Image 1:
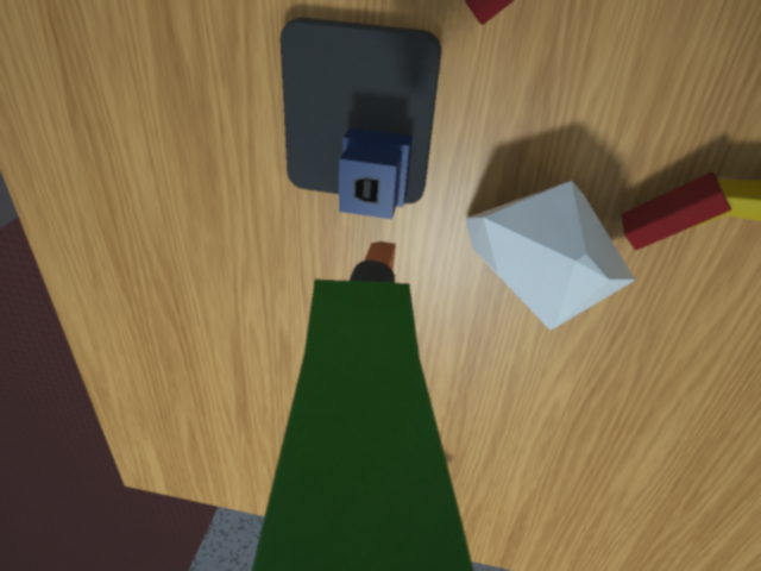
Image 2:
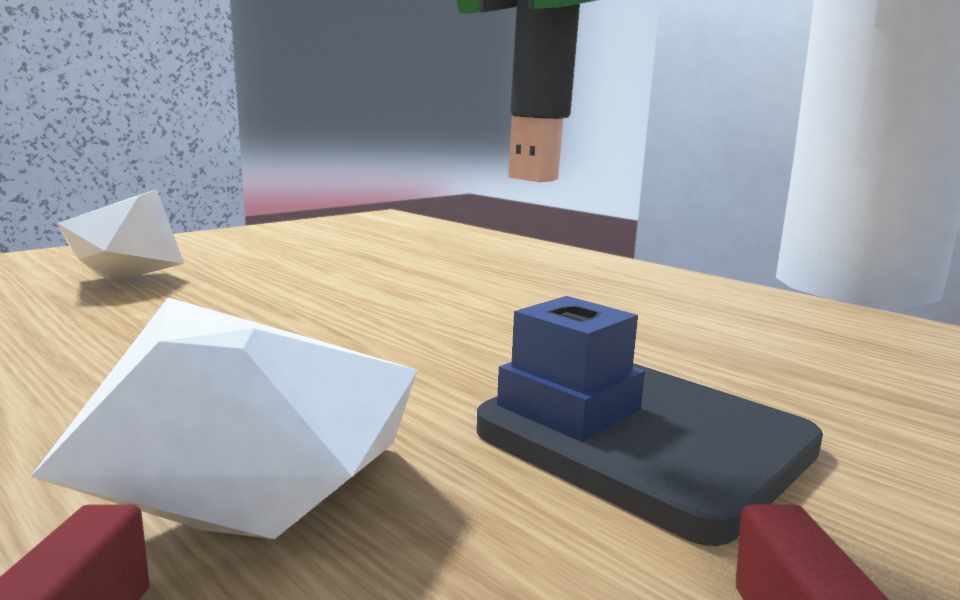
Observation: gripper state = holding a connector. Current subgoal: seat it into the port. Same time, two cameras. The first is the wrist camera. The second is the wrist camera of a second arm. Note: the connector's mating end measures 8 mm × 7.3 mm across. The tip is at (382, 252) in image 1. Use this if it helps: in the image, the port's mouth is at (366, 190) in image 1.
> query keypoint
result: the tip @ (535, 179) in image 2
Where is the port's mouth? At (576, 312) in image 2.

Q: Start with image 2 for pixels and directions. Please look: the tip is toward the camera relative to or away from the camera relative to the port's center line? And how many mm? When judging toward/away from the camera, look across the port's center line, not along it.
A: Toward, 6.5 mm
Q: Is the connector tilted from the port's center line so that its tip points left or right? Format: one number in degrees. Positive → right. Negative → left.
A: -1
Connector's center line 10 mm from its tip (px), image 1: (376, 271)
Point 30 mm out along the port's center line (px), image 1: (344, 236)
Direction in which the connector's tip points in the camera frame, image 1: [0.20, -0.57, 0.80]
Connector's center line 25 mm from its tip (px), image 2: (545, 44)
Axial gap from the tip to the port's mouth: 29.0 mm
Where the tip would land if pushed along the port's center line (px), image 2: (527, 318)
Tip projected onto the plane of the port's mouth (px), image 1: (398, 205)
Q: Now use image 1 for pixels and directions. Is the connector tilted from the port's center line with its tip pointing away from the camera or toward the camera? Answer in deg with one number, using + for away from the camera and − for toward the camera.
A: 1
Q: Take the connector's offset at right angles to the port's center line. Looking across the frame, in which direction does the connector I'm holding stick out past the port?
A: To the right.
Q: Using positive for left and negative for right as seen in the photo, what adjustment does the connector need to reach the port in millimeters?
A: +12.0 mm
